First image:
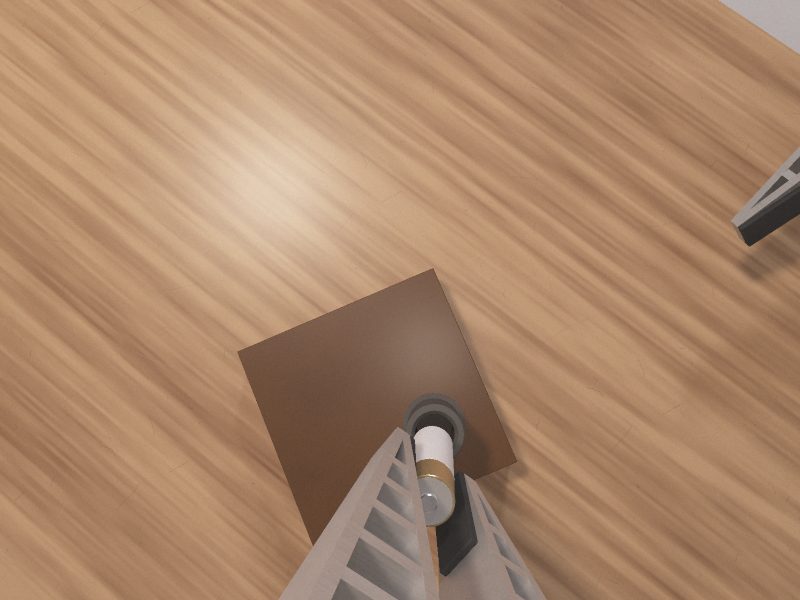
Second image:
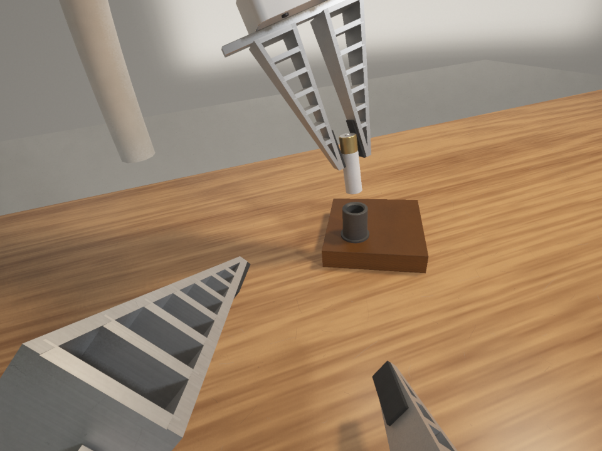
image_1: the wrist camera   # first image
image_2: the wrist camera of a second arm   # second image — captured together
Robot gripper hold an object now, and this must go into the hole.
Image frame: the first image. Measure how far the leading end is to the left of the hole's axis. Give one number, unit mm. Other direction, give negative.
1

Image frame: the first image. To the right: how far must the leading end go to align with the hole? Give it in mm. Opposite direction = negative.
1

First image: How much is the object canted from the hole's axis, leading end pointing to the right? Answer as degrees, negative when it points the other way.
2

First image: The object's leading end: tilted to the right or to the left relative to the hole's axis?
right

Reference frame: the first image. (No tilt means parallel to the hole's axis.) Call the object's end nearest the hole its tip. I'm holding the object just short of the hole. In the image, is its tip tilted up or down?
Up

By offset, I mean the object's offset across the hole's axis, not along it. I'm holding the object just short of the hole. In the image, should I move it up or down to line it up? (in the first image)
up

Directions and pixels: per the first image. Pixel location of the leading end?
(432, 445)

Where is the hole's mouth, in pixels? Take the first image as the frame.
(434, 434)

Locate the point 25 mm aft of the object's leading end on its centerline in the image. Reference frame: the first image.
(430, 469)

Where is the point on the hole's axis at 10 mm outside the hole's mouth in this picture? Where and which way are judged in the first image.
(435, 438)

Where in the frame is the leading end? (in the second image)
(354, 191)

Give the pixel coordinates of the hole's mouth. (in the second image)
(355, 208)

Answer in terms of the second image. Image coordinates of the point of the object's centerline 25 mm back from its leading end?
(350, 164)

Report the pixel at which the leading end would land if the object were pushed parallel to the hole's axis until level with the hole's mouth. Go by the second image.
(354, 207)

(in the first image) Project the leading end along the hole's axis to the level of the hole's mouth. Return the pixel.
(432, 438)

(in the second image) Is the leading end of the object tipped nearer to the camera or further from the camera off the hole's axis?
nearer

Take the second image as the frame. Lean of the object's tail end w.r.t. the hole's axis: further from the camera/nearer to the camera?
further

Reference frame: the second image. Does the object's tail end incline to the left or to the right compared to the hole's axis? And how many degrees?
6° left
